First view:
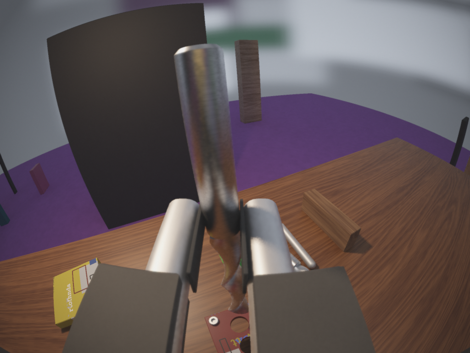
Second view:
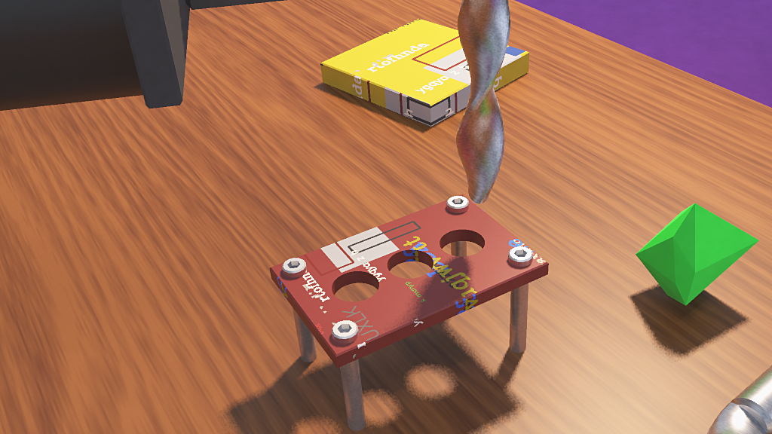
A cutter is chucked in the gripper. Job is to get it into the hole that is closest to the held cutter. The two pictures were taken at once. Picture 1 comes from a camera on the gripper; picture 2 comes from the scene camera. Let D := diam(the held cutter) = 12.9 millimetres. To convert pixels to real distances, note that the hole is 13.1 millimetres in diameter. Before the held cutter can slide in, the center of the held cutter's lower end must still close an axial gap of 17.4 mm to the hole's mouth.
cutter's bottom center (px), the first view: [238, 309]
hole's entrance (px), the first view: [239, 324]
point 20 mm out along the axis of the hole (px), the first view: [237, 315]
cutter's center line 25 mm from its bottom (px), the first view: [235, 292]
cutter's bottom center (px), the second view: [478, 191]
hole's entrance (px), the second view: [462, 242]
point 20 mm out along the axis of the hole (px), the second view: [461, 184]
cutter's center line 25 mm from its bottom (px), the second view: [481, 109]
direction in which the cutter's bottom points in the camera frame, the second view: [0.04, 0.83, 0.56]
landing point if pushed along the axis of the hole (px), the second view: [478, 241]
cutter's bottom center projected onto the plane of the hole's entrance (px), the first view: [240, 318]
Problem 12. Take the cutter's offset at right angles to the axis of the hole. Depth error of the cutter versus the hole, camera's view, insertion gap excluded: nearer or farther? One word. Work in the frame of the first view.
farther
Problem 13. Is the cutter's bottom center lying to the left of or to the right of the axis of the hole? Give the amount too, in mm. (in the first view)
1.3 mm right
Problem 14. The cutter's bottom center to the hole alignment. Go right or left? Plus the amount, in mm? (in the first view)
1.3 mm left
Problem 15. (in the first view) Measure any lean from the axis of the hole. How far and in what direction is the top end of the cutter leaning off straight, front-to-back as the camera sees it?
2.0° away from the camera
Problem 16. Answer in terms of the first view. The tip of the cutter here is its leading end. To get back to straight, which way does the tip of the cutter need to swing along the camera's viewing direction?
Away from the camera
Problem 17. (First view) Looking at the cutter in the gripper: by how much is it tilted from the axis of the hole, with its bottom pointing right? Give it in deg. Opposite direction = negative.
0.6
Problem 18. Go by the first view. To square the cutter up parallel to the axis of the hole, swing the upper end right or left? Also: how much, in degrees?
0.6 deg right
